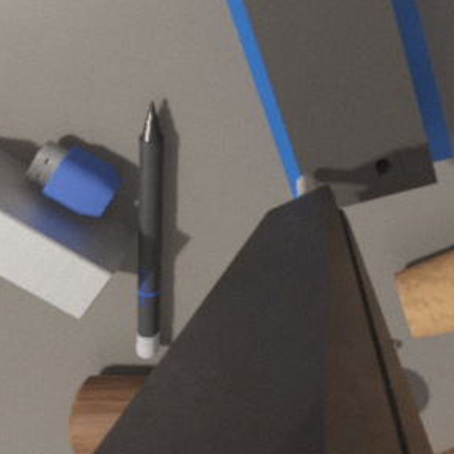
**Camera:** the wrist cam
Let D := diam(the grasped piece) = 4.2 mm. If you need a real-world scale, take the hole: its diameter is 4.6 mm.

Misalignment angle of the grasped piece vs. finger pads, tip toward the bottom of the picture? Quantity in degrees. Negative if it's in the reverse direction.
2
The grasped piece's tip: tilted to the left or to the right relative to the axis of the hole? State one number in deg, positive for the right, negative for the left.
-3
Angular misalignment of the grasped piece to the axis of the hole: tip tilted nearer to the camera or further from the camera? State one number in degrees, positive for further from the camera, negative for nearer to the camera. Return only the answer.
3
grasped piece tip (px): [305, 182]
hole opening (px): [383, 166]
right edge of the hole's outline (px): [391, 165]
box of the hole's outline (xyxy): [374, 158, 391, 174]
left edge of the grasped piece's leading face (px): [297, 183]
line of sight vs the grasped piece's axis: 27°
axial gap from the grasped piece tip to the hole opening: 5.1 mm
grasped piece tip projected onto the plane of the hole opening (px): [305, 173]
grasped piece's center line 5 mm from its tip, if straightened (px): [305, 192]
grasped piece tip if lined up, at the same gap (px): [385, 175]
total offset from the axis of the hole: 20.6 mm
